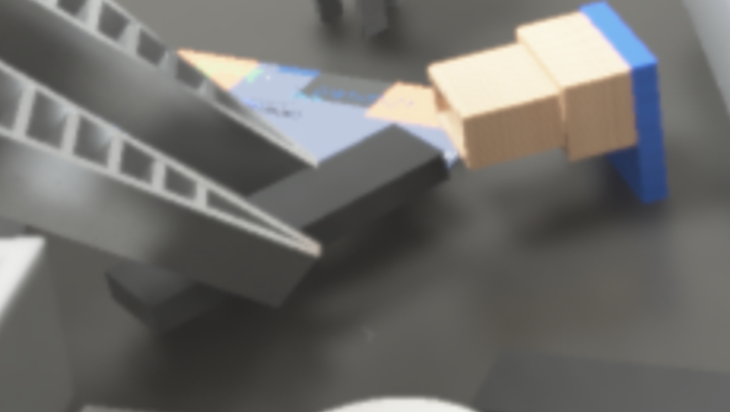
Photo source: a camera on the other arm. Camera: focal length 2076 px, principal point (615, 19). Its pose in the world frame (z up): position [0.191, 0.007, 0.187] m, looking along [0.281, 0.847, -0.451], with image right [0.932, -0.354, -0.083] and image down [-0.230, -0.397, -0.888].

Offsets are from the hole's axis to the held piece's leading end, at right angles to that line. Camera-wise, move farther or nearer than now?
Nearer
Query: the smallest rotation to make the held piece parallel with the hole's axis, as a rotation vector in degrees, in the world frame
[0, 3, -20]
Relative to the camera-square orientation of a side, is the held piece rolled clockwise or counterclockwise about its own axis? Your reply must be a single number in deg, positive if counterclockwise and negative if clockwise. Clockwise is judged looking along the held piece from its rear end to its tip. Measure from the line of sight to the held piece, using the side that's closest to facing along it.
-34
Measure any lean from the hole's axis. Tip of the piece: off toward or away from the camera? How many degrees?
Away, 16°
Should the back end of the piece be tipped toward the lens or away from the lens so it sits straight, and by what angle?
Away from the lens, 16°
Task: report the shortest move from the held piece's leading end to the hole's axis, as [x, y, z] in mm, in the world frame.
[0.0, -6.7, 8.7]
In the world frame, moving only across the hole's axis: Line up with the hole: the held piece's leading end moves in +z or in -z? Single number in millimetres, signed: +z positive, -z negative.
9
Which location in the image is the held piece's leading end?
(421, 150)
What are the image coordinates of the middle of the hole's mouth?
(448, 117)
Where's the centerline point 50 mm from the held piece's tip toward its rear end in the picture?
(168, 283)
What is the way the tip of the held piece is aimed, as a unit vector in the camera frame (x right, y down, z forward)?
[0.75, -0.39, 0.53]
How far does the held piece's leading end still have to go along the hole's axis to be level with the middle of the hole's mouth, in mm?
4 mm
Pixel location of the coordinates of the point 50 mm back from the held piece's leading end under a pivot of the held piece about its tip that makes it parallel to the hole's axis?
(130, 225)
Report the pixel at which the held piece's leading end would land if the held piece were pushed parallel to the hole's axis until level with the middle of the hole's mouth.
(443, 144)
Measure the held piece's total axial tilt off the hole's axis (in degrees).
20°
